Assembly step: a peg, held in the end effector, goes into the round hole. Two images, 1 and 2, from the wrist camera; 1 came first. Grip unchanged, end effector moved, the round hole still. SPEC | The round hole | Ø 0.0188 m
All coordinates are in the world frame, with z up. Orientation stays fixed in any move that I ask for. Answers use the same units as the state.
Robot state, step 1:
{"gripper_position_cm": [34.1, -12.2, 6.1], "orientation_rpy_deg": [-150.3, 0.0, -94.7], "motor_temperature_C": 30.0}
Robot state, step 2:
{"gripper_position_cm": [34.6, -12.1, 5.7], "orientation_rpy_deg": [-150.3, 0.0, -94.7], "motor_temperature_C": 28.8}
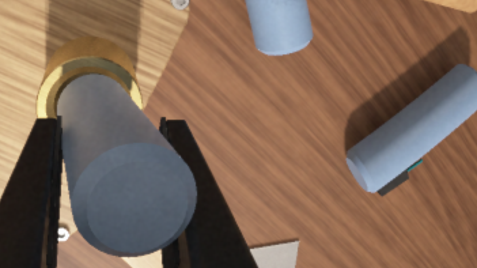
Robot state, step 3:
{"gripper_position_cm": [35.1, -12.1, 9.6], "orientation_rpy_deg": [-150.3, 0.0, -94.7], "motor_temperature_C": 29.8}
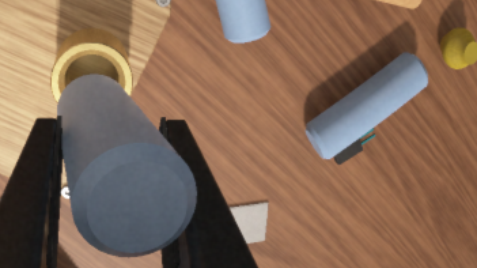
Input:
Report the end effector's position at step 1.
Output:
[34.1, -12.2, 6.1]
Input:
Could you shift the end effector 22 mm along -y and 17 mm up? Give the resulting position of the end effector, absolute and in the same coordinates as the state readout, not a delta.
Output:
[35.1, -14.3, 11.3]
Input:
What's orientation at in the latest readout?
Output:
[-150.3, 0.0, -94.7]
